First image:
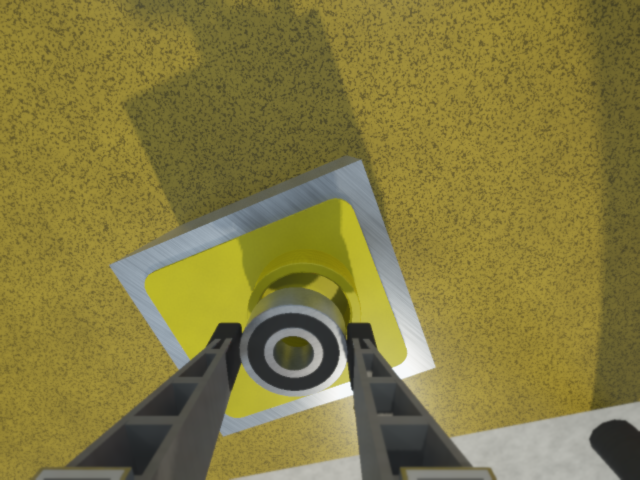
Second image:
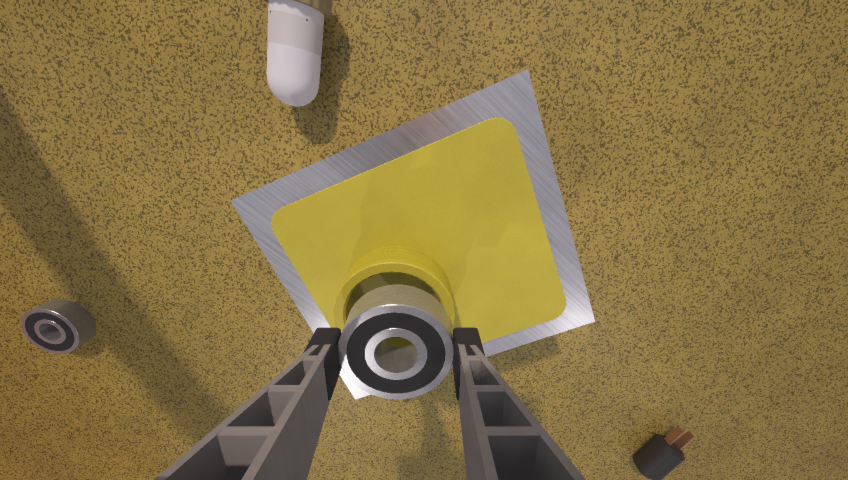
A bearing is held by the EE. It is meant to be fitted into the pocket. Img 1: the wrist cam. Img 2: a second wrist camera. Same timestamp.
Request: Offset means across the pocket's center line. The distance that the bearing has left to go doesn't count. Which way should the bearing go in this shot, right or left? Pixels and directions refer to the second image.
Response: It should go left.

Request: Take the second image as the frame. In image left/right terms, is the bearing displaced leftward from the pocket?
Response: No

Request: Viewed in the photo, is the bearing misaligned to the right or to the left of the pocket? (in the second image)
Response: Right

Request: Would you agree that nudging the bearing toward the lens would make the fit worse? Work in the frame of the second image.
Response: Yes

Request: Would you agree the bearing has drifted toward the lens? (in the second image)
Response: Yes
